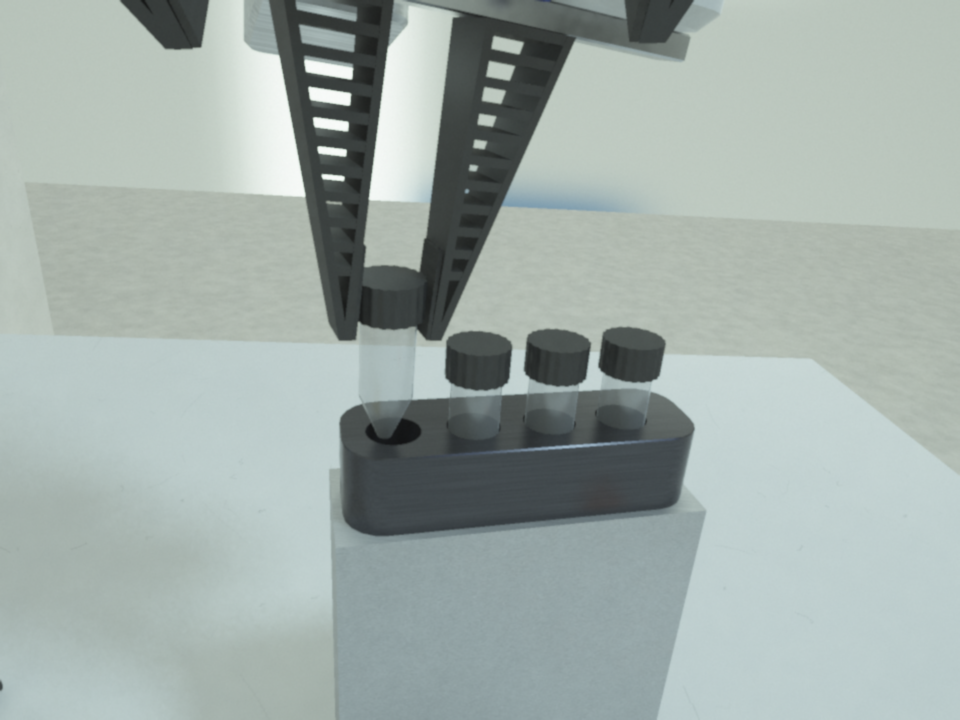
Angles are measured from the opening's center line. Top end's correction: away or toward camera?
away
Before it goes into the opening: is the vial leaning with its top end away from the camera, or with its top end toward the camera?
toward
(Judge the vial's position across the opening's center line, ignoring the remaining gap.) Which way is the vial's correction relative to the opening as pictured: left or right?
Right
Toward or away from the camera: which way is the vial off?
Toward the camera
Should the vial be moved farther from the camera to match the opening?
Yes
